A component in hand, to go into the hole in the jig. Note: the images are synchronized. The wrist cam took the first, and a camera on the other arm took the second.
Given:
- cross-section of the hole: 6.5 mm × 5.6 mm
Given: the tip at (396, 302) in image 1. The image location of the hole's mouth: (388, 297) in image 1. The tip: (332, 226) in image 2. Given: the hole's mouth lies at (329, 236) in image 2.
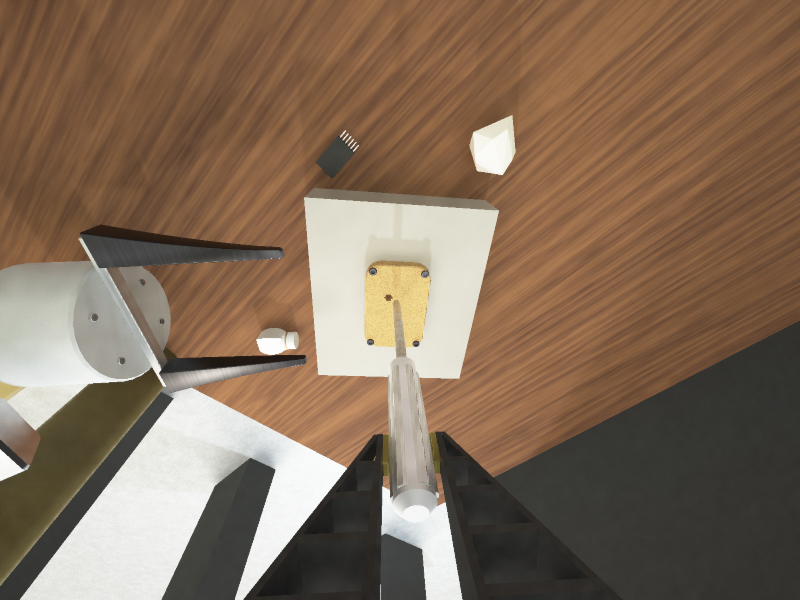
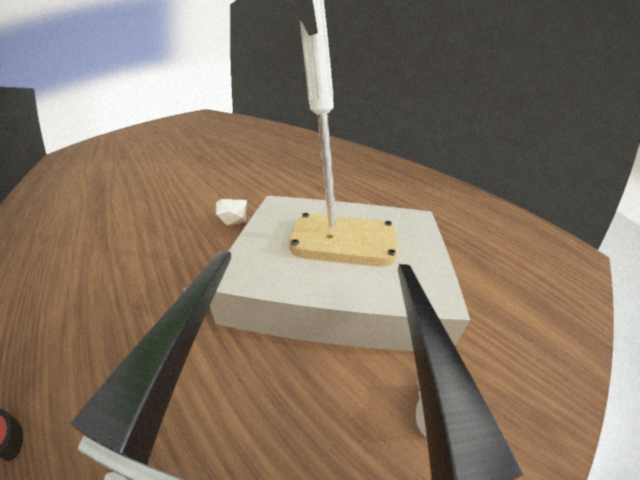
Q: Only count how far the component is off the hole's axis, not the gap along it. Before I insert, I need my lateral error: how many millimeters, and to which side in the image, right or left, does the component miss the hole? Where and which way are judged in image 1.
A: 6 mm, right
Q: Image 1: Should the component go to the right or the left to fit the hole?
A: It should go to the left.
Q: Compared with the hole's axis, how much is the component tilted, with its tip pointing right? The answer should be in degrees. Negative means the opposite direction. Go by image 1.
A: -1
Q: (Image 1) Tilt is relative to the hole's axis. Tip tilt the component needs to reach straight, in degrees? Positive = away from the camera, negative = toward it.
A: -7°
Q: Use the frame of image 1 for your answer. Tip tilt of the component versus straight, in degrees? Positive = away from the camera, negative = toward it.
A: +7°
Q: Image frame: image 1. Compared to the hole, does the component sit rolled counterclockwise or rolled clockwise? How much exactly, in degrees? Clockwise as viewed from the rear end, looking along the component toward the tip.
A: Unclear from this view: probably between 4° clockwise and 28° counterclockwise. I'd look again from closer, or from another side.
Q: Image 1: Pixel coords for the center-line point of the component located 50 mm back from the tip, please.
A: (399, 334)
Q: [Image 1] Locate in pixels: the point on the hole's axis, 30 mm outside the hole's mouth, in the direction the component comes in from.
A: (388, 318)
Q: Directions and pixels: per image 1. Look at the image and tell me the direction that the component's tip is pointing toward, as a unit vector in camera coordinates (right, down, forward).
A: [-0.05, -0.40, 0.92]
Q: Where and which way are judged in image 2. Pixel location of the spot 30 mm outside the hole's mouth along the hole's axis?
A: (331, 199)
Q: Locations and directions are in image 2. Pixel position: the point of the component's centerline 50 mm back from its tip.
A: (326, 160)
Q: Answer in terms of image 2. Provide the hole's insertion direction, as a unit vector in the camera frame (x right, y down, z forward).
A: [-0.03, 0.83, 0.56]
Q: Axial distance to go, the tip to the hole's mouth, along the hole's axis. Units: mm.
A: 5 mm
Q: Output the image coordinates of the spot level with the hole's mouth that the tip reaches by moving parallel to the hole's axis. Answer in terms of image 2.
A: (332, 231)
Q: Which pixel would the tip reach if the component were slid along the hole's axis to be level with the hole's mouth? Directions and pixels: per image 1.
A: (396, 299)
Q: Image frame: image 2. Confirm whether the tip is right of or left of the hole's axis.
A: Right
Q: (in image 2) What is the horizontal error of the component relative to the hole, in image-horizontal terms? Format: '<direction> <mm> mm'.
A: right 2 mm
